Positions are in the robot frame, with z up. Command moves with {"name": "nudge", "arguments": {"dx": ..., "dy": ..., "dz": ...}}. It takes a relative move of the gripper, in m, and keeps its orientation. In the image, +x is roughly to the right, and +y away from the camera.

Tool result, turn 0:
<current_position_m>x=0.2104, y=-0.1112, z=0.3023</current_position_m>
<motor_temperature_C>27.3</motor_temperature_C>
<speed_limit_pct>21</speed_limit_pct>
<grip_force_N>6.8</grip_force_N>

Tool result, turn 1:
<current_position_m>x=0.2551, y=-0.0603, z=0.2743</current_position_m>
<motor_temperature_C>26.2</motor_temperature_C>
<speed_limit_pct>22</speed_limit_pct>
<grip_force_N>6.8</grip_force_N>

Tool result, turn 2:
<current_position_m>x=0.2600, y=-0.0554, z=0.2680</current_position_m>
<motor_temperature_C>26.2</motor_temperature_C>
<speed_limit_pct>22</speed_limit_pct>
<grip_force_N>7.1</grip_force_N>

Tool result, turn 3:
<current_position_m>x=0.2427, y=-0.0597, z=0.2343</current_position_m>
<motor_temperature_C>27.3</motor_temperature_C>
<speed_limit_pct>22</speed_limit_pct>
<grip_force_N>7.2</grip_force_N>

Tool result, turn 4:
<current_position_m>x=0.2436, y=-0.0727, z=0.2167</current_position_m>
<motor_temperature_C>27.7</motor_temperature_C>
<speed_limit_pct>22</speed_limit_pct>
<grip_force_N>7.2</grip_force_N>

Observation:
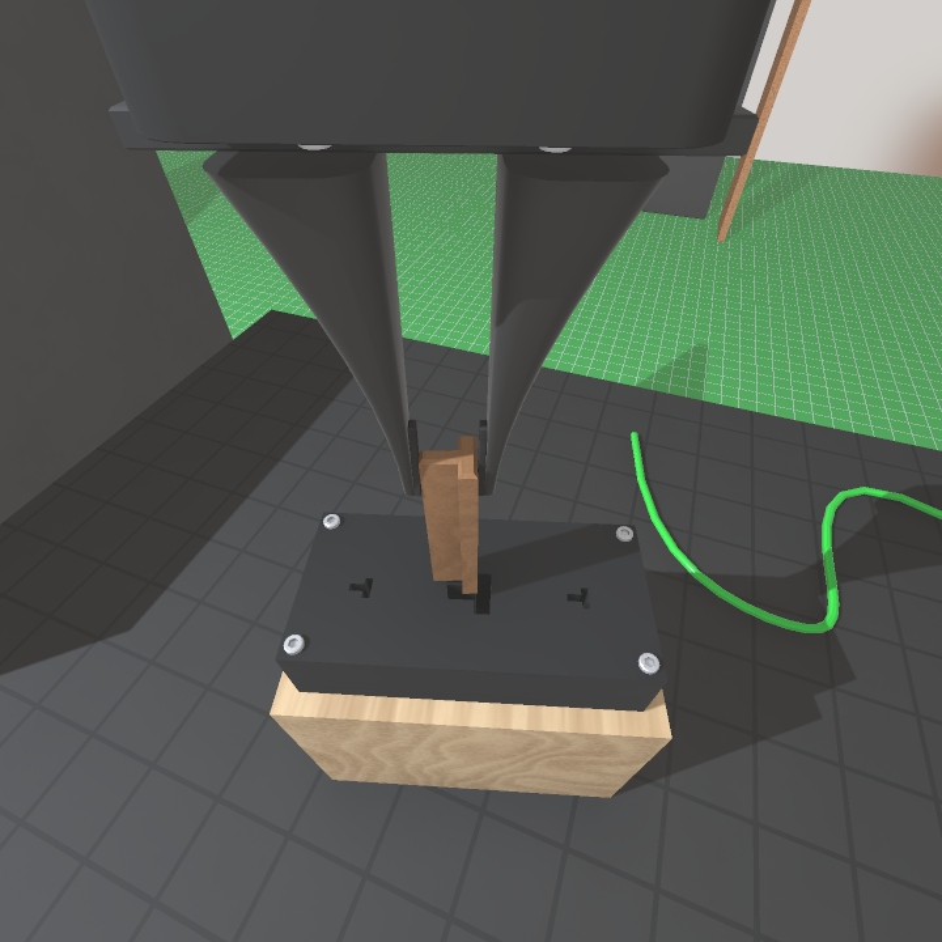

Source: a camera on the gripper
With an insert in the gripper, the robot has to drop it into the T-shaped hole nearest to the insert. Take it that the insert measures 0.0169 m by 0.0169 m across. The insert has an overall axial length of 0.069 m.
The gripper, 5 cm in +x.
{"name": "nudge", "arguments": {"dx": 0.0500, "dy": 0.0000, "dz": 0.0000}}
